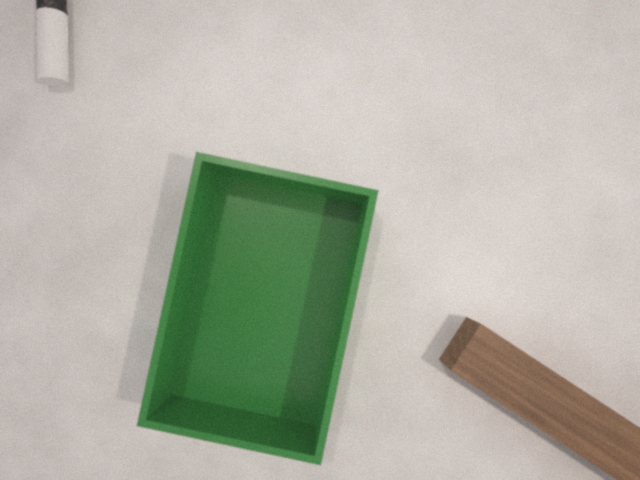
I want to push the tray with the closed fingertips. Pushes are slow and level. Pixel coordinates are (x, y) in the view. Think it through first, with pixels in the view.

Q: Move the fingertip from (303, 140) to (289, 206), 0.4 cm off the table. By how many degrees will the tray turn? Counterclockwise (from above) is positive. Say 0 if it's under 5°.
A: Center of mass: (264, 301)
Looking along the push, its line passes 0.1 cm left of the center of mass.
That leaves almost no lever to turn it.
Answer: 0
